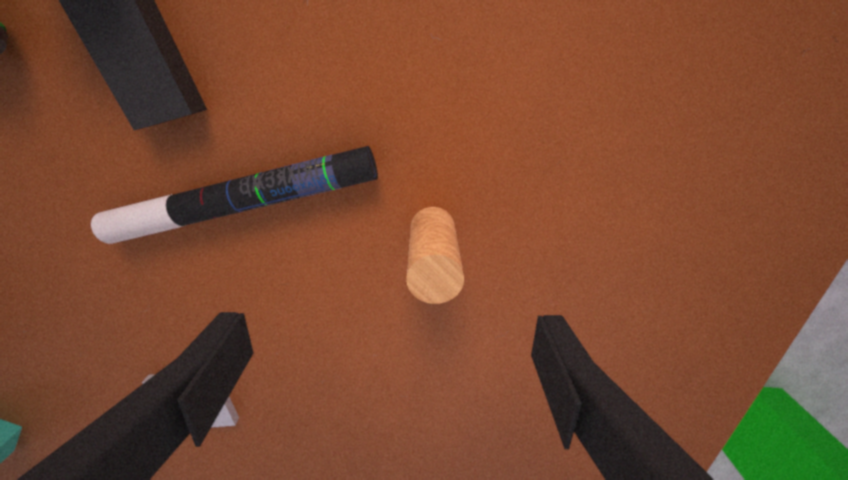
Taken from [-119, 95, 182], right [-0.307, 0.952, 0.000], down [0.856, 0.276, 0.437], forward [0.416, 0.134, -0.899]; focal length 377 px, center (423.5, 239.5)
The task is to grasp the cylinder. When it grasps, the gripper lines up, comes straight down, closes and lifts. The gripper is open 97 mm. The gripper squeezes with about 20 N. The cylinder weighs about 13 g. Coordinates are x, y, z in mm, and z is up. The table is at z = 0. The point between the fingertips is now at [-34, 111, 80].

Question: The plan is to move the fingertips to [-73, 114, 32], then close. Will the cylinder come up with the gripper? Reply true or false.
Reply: false
